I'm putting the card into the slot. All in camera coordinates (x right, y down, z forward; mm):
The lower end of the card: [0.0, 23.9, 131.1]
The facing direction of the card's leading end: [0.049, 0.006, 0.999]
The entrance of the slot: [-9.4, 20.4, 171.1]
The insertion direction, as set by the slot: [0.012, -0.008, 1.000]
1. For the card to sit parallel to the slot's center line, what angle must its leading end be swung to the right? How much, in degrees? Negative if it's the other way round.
-2

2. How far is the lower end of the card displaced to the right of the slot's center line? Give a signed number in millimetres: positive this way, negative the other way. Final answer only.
10

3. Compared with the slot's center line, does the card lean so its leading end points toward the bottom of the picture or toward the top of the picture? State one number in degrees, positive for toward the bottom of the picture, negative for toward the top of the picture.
1

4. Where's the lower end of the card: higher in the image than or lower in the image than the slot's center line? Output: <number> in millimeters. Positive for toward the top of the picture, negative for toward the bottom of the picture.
-3
